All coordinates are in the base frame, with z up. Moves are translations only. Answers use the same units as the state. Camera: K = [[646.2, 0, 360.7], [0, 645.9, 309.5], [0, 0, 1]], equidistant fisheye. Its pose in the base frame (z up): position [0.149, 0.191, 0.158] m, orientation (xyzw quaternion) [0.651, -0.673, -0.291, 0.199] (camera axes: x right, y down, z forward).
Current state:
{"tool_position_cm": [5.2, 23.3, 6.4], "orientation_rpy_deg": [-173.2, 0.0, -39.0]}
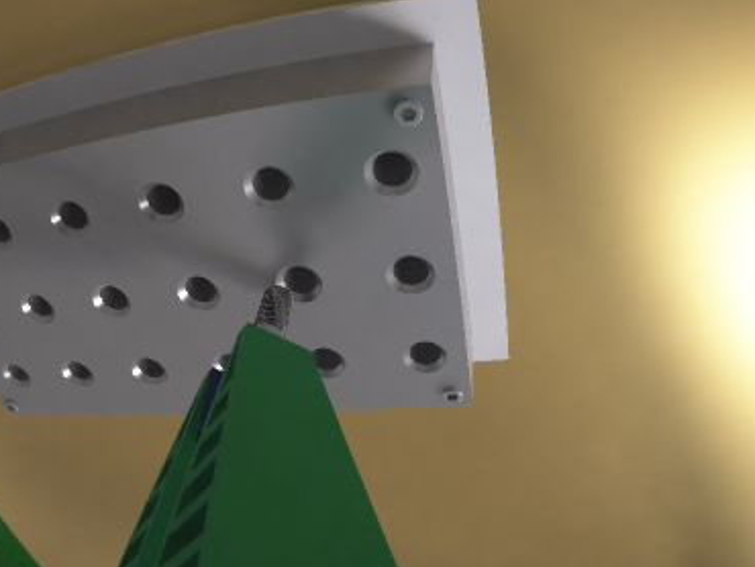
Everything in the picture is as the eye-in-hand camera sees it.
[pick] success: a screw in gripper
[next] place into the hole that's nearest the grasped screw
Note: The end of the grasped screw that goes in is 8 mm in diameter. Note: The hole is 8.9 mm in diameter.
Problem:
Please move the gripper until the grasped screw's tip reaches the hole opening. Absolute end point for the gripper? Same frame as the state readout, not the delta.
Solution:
[5.3, 22.8, 6.0]
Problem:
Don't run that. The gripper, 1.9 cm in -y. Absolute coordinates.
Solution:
[5.2, 21.4, 6.4]
